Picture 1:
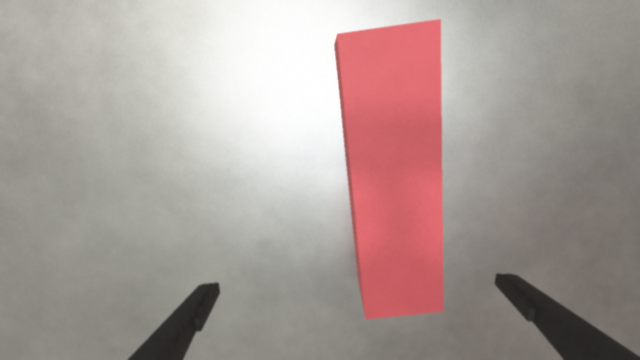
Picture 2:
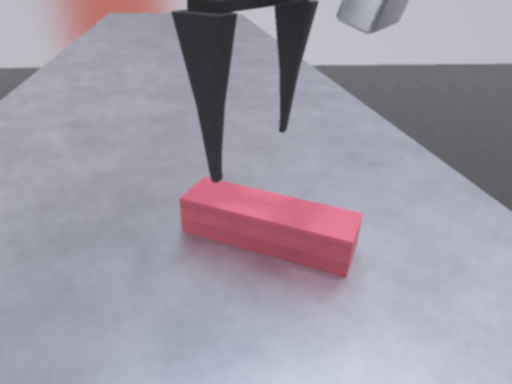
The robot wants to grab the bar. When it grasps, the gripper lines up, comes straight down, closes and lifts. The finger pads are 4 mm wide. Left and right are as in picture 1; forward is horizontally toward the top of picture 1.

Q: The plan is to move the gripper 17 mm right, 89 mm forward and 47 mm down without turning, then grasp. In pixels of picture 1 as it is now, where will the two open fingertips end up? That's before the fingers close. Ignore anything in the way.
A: (275, 36) and (507, 26)

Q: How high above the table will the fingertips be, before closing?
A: 10 mm

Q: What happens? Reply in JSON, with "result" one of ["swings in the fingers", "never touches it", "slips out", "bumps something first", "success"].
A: {"result": "slips out"}
